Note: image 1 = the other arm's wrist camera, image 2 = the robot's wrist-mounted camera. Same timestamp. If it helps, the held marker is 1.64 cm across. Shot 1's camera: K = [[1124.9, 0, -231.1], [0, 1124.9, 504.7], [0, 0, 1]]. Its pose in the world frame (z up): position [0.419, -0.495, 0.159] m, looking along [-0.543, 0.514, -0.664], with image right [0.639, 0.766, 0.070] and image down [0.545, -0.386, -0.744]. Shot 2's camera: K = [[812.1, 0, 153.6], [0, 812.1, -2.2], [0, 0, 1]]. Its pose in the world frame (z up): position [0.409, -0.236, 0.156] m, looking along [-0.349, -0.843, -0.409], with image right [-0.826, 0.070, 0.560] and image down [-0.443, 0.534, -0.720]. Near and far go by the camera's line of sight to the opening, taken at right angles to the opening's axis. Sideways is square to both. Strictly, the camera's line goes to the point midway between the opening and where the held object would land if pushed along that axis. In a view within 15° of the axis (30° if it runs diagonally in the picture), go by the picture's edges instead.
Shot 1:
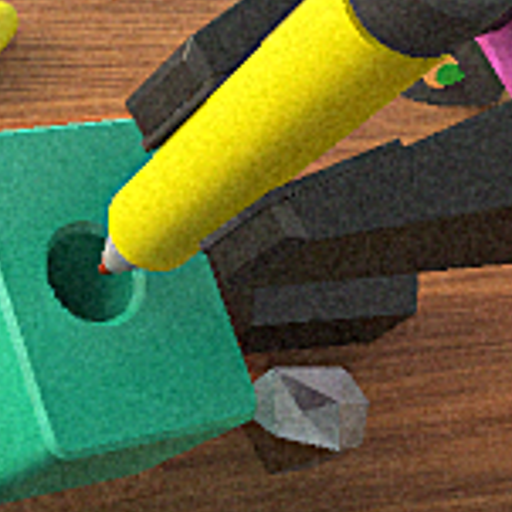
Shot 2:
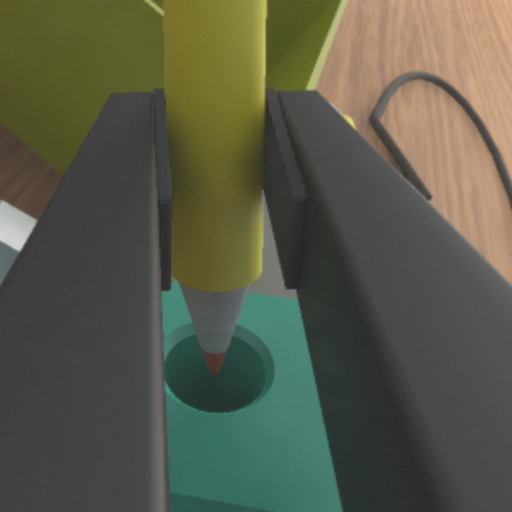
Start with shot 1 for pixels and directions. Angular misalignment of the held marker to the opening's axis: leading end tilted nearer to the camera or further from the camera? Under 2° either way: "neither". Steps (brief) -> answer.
Leading end at [103, 270]
50 mm back along its center line: [246, 142]
If it were straight, that would be at [289, 120]
The difference has a component of 42.5 px nearer to the camera
At about 5.06 px/mm, that's 42.5 / 5.06 = 8.4 mm
Its back end leans asin(8.4 / 50) = 10° that way, so its leading end points further from the camera
Final answer: further

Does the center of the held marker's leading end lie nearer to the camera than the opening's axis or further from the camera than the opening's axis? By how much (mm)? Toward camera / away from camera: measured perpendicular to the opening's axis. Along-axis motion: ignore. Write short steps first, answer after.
Shot 1: leading end at [103, 270], opening at [95, 272]
Shot 2: leading end at [214, 370], opening at [214, 363]
Let g be the gap along the axis, d the offset away from shot 1's camera, and s the offset downward in shot 1
s ≈ 0.7 mm
In shot 1 it looks 1.5 mm out along the axis: 0.65 g + 0.76 d = 1.5
In shot 2 it looks -1.1 mm out along the axis: 0.7 g - 0.68 d - 0.24 s = -1.1
Solving: g = 0.3 mm, d = 1.7 mm
Final answer: 1.7 mm further
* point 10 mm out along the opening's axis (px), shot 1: [124, 248]
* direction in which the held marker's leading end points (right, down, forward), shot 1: [-0.12, 0.17, 0.98]
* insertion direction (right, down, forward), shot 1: [-0.26, 0.24, 0.93]
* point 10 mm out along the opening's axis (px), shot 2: [216, 320]
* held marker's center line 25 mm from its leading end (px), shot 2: [214, 241]
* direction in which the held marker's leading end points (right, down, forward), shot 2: [0.01, 0.98, 0.21]
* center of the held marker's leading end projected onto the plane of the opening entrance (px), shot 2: [214, 371]
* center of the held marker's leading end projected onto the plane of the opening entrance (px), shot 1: [103, 271]

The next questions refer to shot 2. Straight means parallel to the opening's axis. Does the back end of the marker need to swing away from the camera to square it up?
No

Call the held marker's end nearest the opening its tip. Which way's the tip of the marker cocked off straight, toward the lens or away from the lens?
Toward
